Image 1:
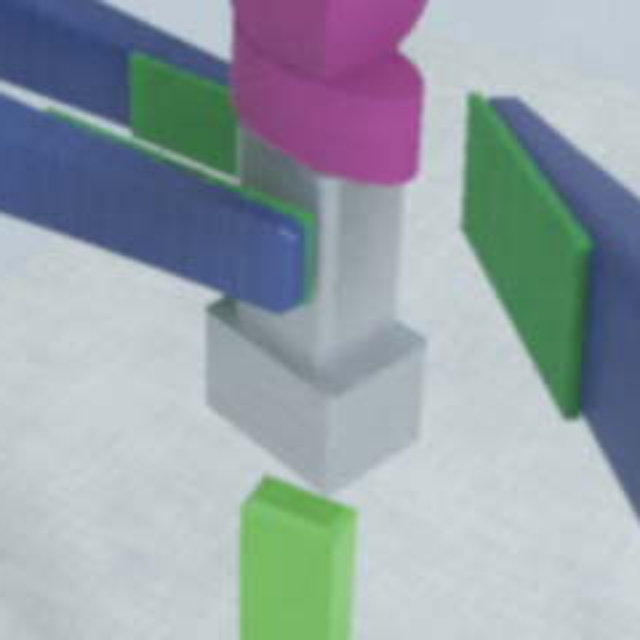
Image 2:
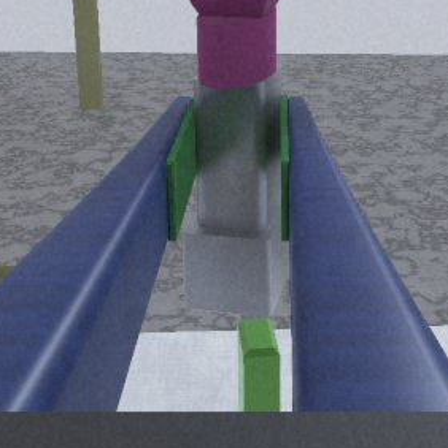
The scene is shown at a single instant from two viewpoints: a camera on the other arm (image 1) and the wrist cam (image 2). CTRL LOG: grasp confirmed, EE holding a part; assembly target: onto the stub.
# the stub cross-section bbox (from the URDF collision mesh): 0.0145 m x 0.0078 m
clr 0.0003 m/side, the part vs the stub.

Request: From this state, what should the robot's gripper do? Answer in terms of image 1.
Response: Roll the part 20° counterclockwise, as seen from its top. Move the part 1.3 mm left and 3.1 mm closer to the camera. Then push it straight on.
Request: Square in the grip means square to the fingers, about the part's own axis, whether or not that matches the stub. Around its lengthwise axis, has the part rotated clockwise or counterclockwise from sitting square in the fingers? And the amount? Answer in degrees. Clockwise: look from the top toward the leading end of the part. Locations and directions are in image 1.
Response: 12° clockwise
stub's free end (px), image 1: (299, 501)
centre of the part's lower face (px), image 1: (311, 420)
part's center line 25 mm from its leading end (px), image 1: (316, 273)
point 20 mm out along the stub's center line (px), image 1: (302, 390)
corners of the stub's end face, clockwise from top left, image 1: (269, 475), (346, 504), (329, 528), (251, 498)
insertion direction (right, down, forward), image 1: [0.02, 0.85, 0.52]
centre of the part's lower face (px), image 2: (241, 284)
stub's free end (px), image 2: (257, 333)
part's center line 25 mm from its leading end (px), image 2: (240, 174)
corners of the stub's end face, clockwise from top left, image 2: (243, 319), (266, 318), (273, 347), (248, 349)
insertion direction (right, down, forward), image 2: [0.00, 0.97, 0.26]
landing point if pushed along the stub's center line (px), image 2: (242, 334)
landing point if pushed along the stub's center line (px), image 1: (308, 486)
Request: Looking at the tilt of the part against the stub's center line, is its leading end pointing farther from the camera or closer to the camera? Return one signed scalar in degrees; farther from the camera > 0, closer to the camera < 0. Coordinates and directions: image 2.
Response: 0
